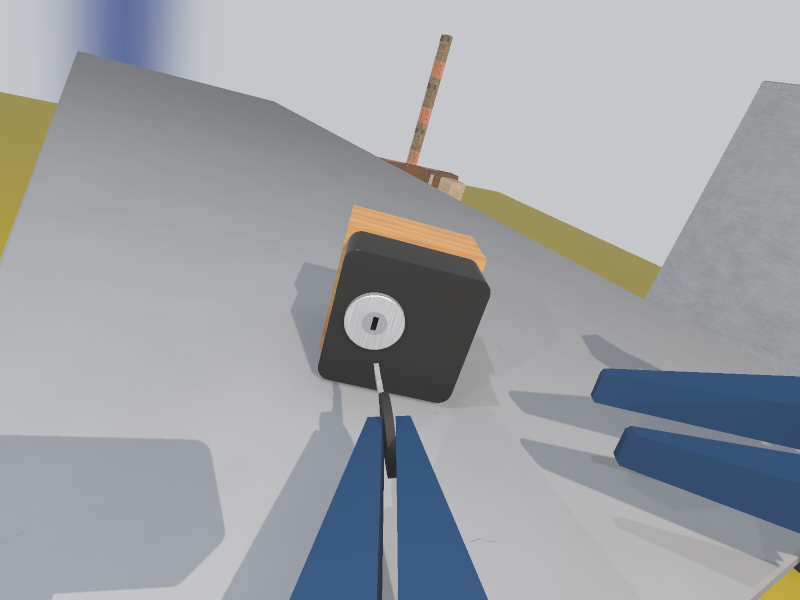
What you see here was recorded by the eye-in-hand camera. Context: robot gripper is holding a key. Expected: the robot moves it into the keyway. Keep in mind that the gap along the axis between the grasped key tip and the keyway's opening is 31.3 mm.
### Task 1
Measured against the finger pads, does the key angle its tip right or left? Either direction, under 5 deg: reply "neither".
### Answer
Left
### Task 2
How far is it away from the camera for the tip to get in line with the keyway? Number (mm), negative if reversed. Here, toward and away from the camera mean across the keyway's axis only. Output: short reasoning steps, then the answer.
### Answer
Tip at (376, 365), keyway at (374, 323)
Gap along the axis ≈ 31.3 mm
Pushed straight in, it lands at (377, 331)
Its miss has a component of 7.5 px away from the camera
Scale that way ≈ 1.8 px/mm
Offset = 7.5 / 1.8 = 4.2 mm
Final answer: -4.2
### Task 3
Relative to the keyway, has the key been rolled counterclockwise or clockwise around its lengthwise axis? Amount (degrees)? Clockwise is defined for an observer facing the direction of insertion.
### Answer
Counterclockwise, 17 deg
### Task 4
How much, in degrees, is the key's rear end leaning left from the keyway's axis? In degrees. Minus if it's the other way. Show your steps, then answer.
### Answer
Tip at (376, 365)
50 mm back along its center line: (390, 450)
If it were straight, that would be at (373, 445)
The difference has a component of 17.0 px right
At about 2.98 px/mm, that's 17.0 / 2.98 = 5.7 mm
Its rear end leans asin(5.7 / 50) = 7° that way, so its tip points left
Final answer: -7
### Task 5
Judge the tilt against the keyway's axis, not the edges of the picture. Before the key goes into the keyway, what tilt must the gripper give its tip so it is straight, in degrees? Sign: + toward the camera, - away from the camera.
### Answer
-3°
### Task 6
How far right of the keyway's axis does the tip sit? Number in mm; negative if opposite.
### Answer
1.4
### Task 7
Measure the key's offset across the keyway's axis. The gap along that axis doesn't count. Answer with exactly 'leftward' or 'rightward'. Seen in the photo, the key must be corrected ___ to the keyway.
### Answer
leftward
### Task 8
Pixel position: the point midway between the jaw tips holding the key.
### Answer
(389, 432)
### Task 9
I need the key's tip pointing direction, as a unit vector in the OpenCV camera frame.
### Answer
[-0.14, -0.46, 0.88]
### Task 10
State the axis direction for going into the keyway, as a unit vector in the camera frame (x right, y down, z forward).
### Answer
[-0.03, -0.42, 0.91]
